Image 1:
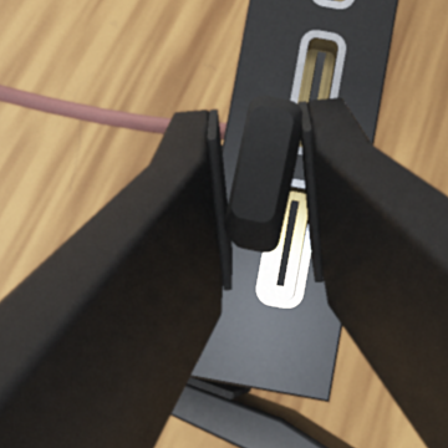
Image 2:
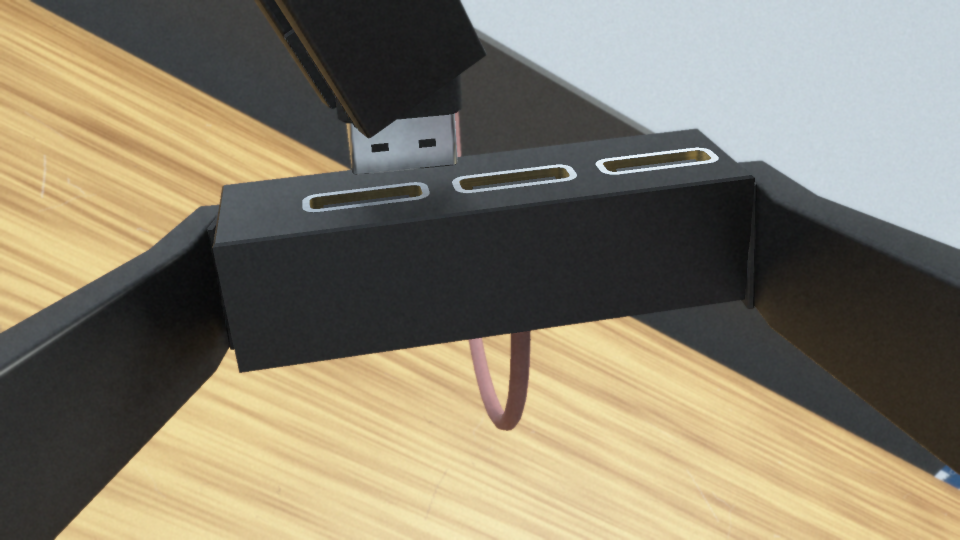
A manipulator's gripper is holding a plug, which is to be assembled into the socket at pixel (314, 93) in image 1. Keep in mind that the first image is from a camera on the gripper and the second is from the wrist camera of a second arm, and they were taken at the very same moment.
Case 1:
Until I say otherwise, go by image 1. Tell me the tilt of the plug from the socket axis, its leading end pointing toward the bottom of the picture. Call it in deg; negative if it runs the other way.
1
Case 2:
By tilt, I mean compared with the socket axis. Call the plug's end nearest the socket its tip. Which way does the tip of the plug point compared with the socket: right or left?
Right
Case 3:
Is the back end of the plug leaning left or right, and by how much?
Left, 2°
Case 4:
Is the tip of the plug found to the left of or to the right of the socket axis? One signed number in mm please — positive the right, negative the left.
-7.8
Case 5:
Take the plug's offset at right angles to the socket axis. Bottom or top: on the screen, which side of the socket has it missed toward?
bottom
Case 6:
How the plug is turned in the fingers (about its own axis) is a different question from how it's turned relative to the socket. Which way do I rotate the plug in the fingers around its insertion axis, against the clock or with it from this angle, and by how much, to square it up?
Against the clock, 17°
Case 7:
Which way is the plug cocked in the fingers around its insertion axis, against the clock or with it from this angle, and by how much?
With the clock, 17°
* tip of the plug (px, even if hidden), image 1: (267, 192)
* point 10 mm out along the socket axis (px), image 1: (318, 81)
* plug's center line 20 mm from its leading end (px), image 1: (264, 177)
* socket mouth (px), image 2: (514, 178)
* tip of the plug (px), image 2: (404, 166)
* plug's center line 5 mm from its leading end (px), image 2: (402, 137)
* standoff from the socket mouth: 2.7 mm
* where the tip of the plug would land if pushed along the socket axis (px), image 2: (406, 180)
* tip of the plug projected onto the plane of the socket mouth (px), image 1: (267, 194)
